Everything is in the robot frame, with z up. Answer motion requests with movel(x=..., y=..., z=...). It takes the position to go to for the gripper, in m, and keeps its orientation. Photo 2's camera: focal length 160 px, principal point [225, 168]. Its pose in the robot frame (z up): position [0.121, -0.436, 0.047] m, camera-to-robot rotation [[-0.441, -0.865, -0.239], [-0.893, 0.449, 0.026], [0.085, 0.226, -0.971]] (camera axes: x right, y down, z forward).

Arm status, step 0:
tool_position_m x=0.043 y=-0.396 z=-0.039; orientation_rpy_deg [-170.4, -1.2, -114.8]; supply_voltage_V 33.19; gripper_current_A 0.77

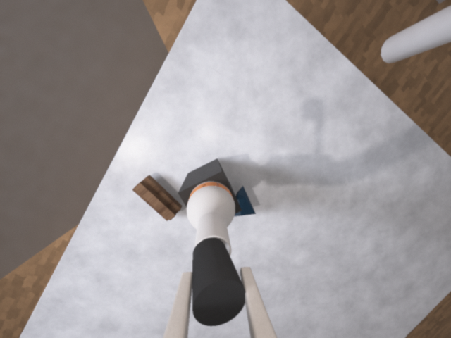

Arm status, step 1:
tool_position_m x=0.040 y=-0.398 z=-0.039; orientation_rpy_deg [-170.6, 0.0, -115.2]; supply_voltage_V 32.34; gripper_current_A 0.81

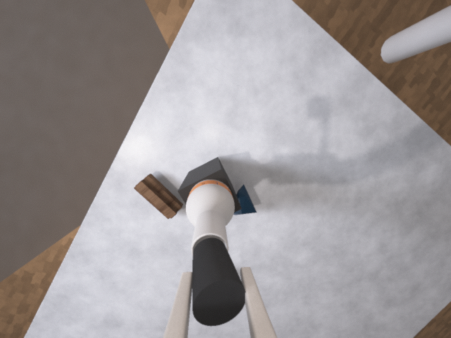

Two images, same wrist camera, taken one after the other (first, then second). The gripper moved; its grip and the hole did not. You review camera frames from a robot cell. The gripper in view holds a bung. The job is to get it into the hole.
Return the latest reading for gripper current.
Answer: 0.81 A
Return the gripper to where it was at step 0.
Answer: movel(x=0.043, y=-0.396, z=-0.039)
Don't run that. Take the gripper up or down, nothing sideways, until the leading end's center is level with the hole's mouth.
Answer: movel(x=0.040, y=-0.398, z=-0.048)
